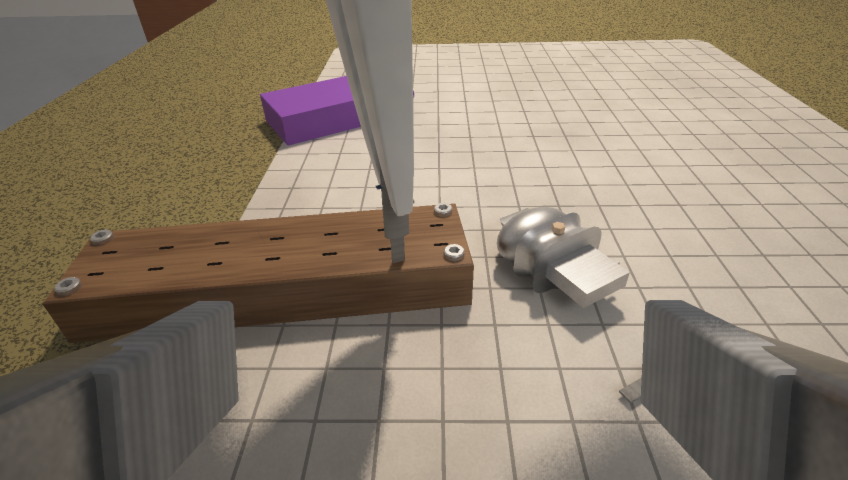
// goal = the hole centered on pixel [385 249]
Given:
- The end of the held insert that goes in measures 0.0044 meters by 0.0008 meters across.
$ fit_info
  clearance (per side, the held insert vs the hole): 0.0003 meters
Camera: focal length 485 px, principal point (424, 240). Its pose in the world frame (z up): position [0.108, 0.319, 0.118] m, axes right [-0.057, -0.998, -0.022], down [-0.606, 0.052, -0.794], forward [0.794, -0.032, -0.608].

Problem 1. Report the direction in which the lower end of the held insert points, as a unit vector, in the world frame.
[0.03, 0.01, -1.00]
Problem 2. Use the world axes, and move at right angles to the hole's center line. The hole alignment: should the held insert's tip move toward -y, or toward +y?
+y
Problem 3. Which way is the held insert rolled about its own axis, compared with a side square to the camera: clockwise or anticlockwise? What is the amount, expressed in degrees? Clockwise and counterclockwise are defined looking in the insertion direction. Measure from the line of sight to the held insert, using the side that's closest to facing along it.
Hard to tell from this view: probably between 12 deg anticlockwise and 41 deg anticlockwise. I'd look again from closer, or from another side.
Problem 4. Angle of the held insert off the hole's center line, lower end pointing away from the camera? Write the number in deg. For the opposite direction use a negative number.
2
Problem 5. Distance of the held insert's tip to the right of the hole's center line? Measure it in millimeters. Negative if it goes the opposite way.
3.8
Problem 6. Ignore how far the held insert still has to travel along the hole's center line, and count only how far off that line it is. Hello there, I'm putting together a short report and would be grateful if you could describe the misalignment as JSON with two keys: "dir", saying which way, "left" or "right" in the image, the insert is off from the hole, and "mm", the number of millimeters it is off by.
{"dir": "right", "mm": 3.8}
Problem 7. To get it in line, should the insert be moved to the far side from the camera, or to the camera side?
To the far side from the camera, 6.8 mm.
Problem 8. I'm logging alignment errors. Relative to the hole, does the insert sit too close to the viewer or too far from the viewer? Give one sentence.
It sits too close to the viewer.
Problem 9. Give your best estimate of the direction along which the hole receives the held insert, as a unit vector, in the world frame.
[0.00, 0.00, -1.00]
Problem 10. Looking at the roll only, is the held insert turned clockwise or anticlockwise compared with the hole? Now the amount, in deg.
Can't tell exactly from this view: somewhere between 2 deg anticlockwise and 31 deg anticlockwise. A closer look or another angle would help.
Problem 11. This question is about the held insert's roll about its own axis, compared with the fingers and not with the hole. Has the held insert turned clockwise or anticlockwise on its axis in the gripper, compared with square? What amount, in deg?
Hard to tell from this view: somewhere between 4 deg clockwise and 25 deg anticlockwise. A closer look or another angle would help.
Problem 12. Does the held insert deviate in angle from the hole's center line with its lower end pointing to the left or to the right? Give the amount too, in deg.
1 deg left
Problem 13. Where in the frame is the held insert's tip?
(398, 260)
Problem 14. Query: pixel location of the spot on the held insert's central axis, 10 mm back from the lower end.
(397, 236)
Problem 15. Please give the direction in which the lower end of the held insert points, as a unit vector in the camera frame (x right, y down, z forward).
[0.01, 0.77, 0.63]
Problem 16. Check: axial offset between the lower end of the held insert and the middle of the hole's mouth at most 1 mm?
yes
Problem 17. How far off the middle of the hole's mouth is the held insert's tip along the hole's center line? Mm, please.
0.2 mm
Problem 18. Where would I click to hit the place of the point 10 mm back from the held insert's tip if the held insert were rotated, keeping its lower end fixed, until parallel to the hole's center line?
(396, 236)
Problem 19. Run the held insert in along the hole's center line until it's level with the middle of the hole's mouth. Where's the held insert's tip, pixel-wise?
(398, 261)
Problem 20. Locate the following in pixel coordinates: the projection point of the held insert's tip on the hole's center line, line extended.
(385, 248)
